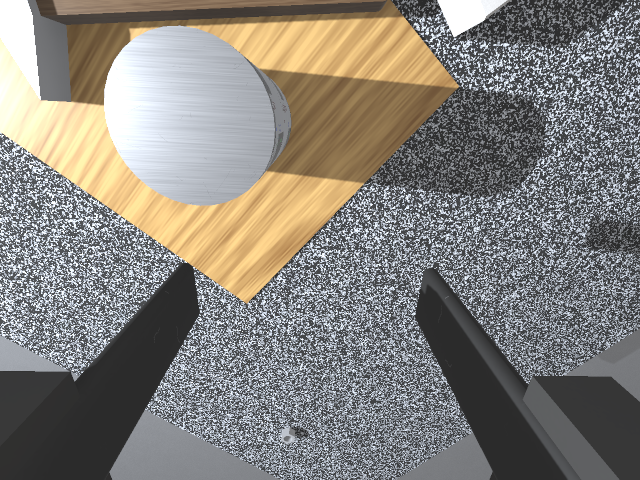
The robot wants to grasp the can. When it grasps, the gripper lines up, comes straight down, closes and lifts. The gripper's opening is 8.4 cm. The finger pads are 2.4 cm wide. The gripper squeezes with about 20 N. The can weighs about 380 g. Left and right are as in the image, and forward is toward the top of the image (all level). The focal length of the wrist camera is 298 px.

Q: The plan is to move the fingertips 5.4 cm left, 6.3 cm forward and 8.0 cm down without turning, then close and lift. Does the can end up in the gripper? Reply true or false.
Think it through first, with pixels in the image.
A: Open fingertips: [131, 110] and [288, 116]
Their height above the table: 7.6 cm
Way in: clear.
The fingers overlap it by 3.4 cm from their tips.
Width at the pads: 7.3 cm
Once gripped, the pads press on it head-on.
Weight: about 380 g
Center of mass: [225, 122], 0.5 cm horizontally from the middle of where it's gripped
The pads can hold that.
Answer: true

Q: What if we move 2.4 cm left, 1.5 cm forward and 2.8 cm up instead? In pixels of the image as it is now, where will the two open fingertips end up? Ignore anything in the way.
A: [60, 301] and [373, 307]

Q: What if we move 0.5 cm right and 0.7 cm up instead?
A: [203, 302] and [438, 306]

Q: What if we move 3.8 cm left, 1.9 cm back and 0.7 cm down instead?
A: [118, 321] and [319, 324]

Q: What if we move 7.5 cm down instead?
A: [241, 223] and [379, 227]

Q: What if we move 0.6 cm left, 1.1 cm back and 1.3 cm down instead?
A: [198, 297] and [392, 300]

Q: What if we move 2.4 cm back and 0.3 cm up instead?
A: [203, 346] and [413, 348]

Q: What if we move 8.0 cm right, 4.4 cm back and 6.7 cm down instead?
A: [370, 291] and [497, 294]

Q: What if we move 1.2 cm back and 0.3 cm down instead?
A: [204, 311] and [412, 315]
